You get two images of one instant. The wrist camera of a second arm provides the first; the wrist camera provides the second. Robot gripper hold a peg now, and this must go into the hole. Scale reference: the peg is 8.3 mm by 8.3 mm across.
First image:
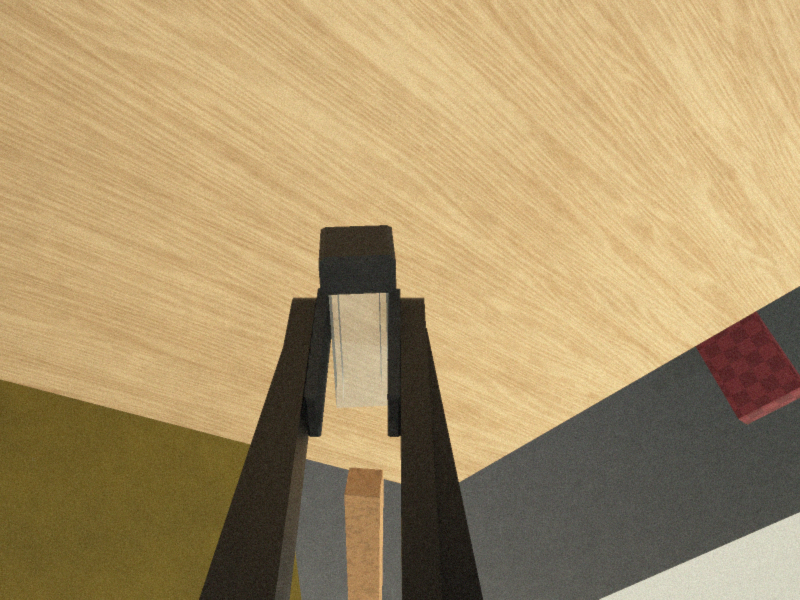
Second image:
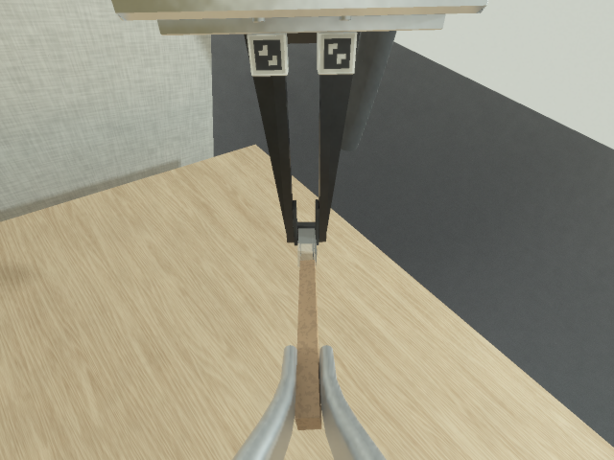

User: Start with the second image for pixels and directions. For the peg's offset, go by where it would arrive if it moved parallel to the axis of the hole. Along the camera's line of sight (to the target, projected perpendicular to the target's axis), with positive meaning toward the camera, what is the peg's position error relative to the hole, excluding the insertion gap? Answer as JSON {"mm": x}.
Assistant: {"mm": 9.4}
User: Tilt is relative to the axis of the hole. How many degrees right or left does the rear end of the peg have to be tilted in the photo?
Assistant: 2° right.
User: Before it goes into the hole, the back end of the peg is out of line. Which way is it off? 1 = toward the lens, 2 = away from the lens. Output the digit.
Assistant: 2
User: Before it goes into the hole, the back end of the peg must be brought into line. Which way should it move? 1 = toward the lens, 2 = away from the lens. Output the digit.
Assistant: 1
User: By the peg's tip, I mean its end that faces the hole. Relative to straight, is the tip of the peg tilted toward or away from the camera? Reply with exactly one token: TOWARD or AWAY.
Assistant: TOWARD
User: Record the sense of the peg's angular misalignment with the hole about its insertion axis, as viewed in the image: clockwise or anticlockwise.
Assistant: anticlockwise
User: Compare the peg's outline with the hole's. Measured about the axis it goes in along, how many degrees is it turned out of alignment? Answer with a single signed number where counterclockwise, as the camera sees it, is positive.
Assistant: +9 degrees
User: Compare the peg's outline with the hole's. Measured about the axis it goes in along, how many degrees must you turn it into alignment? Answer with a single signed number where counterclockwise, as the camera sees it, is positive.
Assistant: -9 degrees
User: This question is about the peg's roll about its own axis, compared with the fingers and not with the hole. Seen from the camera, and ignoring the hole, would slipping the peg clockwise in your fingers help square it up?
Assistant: Yes
